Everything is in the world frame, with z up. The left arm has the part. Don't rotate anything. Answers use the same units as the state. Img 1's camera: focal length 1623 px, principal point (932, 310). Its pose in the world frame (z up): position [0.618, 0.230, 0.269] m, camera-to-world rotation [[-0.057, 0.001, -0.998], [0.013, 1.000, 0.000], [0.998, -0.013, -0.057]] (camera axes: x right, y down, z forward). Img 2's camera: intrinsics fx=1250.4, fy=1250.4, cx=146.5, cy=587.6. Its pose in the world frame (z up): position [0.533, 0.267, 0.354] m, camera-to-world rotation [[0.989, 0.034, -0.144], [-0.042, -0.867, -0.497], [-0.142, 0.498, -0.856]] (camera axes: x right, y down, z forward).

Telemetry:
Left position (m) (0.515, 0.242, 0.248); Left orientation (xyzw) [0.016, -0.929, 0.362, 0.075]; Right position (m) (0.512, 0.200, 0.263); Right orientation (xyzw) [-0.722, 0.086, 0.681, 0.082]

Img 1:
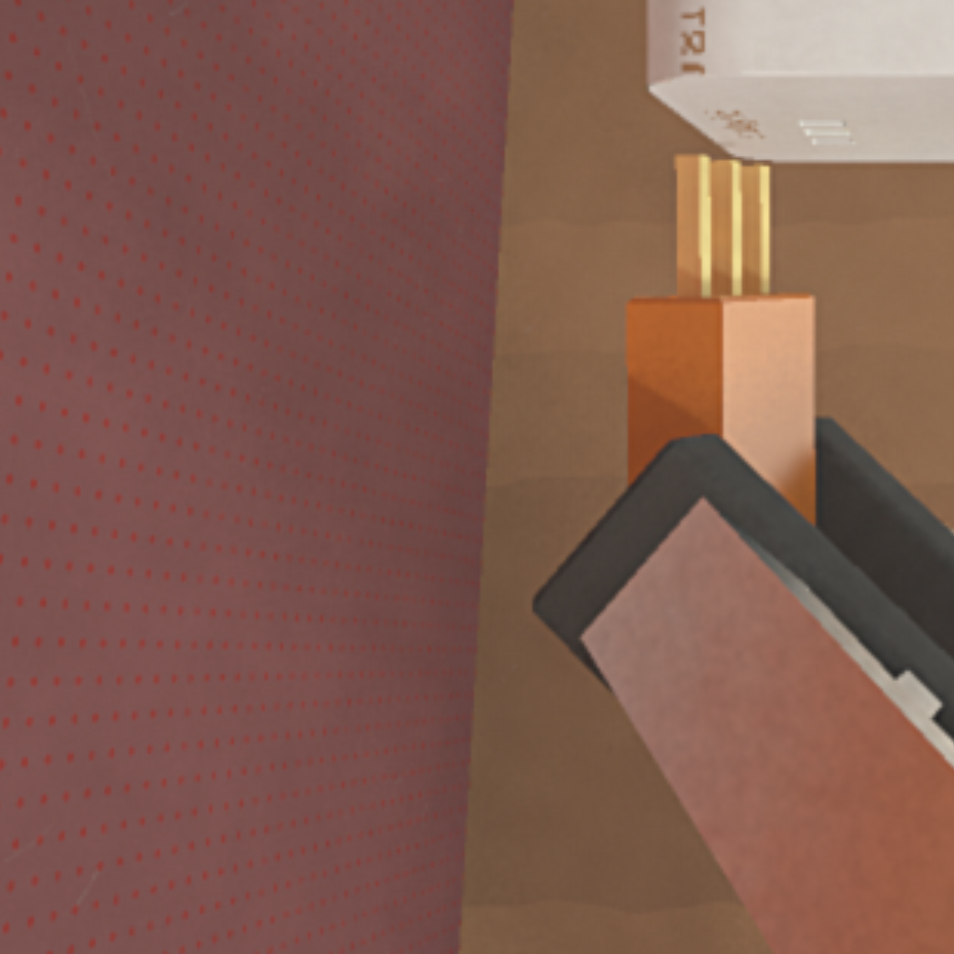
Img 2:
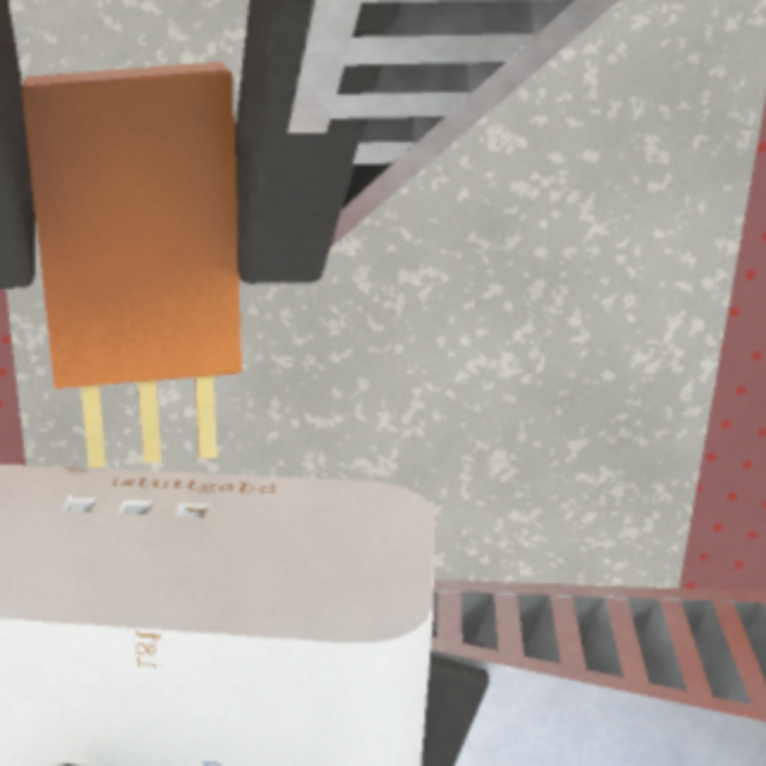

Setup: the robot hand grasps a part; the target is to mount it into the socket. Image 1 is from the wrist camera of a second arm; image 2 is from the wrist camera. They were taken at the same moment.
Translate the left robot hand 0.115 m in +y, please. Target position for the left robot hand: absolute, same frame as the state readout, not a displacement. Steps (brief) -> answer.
Now at (0.515, 0.242, 0.248)
Move by (0.000, 0.115, 0.000)
x: 0.515 + 0.000 = 0.515
y: 0.242 + 0.115 = 0.357
z: 0.248 + 0.000 = 0.248
So: (0.515, 0.357, 0.248)
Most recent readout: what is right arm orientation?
[-0.722, 0.086, 0.681, 0.082]
